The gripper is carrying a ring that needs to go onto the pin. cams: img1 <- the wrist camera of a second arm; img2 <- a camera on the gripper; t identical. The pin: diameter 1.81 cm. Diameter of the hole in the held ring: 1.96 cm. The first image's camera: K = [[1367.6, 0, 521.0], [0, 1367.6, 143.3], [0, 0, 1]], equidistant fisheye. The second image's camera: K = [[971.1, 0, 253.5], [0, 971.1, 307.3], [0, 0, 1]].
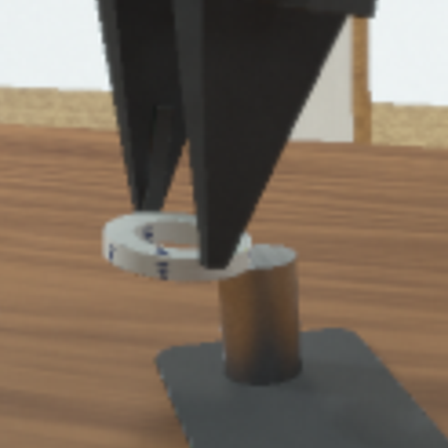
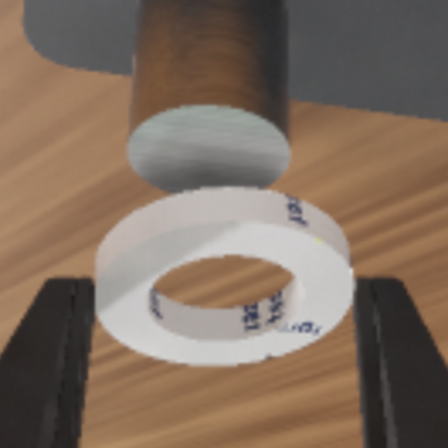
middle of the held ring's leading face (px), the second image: (222,267)
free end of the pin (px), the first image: (256,256)
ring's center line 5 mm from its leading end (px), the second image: (225,300)
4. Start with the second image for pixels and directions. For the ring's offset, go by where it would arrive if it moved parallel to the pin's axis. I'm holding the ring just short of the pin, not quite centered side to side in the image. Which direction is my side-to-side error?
Rightward.
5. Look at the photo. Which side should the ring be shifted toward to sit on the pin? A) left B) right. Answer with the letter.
A
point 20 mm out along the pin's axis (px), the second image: (204,319)
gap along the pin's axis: 3 mm
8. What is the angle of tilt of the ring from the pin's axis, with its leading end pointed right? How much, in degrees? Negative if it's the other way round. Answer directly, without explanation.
-4
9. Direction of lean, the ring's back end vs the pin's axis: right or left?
right
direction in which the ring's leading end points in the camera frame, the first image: [-0.14, 0.97, 0.21]
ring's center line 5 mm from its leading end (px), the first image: (178,235)
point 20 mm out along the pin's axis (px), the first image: (252,169)
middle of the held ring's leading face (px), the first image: (176,257)
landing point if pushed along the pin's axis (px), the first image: (177,271)
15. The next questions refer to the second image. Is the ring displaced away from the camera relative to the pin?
Yes
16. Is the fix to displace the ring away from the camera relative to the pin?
No
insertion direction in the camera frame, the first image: [-0.01, 0.98, 0.22]
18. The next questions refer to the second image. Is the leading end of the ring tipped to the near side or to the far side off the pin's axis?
far side
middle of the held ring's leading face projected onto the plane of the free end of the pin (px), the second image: (223,244)
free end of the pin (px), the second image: (208,156)
